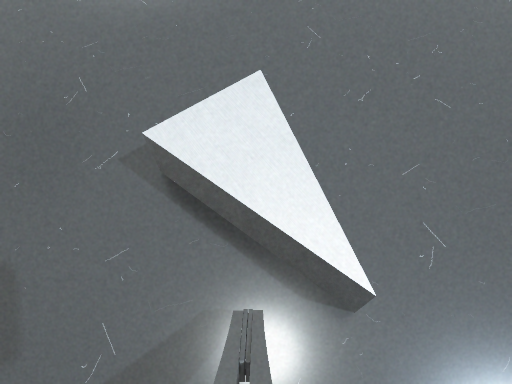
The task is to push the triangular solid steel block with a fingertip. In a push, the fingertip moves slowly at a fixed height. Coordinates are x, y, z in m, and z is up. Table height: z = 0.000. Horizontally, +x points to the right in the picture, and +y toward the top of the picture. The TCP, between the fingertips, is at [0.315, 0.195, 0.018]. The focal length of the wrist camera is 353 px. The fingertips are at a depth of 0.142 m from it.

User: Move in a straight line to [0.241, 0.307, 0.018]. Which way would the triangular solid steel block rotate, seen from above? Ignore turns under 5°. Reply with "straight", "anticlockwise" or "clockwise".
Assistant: straight
